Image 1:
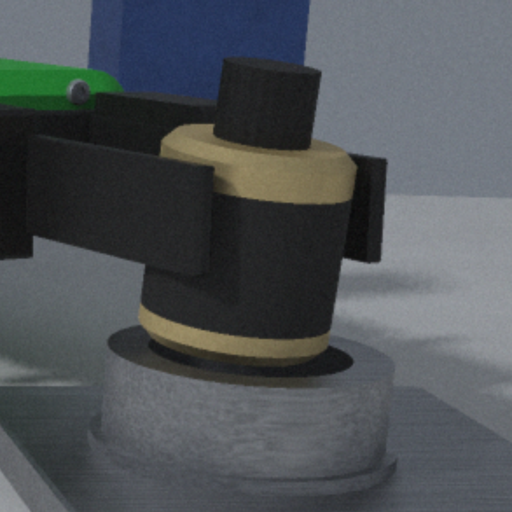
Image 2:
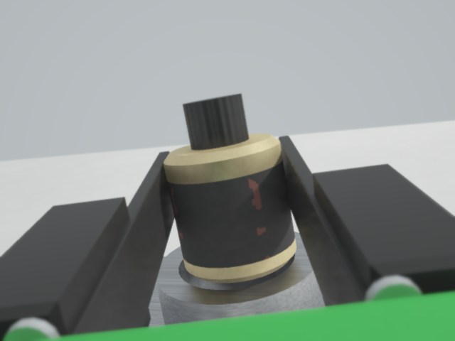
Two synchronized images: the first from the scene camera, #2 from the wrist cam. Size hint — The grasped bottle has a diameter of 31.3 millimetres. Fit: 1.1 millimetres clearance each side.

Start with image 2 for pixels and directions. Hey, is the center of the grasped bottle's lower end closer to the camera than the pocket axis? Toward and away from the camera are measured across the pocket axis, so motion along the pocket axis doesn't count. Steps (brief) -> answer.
Image 2: leading end at [241, 260], pocket at [236, 259]
Image 1: leading end at [231, 342], pocket at [250, 352]
Let g be the gap along the axis, d the offset away from image 2's camera, and s the offset to the right in image 2
s ≈ 1.4 mm
In image 2 it looks -0.5 mm out along the axis: 0.9 g + 0.43 d = -0.5
In image 1 it looks -3.3 mm across the axis (right is positive): 0.67 d - 0.74 s = -3.3
Solving: g = 1.1 mm, d = -3.4 mm
Final answer: yes
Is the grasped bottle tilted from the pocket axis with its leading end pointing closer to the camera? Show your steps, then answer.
Leading end at [241, 260]
30 mm back along its center line: [222, 155]
If it were straight, that would be at [225, 156]
The difference has a component of 1.5 px farther from the camera
At about 0.8 px/mm, that's 1.5 / 0.8 = 1.9 mm
Its rear end leans asin(1.9 / 30) = 4° that way, so its leading end points closer to the camera
Final answer: yes
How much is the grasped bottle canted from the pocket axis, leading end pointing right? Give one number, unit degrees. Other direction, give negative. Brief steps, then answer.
Leading end at [241, 260]
30 mm back along its center line: [222, 155]
If it were straight, that would be at [225, 156]
The difference has a component of 2.6 px left
At about 3.78 px/mm, that's 2.6 / 3.78 = 0.7 mm
Its rear end leans asin(0.7 / 30) = 1° that way, so its leading end points right
Final answer: 1
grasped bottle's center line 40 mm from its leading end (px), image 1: [267, 98]
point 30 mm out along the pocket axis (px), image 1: [267, 168]
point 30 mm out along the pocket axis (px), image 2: [220, 158]
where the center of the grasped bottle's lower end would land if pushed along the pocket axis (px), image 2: [242, 263]
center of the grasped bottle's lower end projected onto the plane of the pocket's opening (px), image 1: [230, 348]
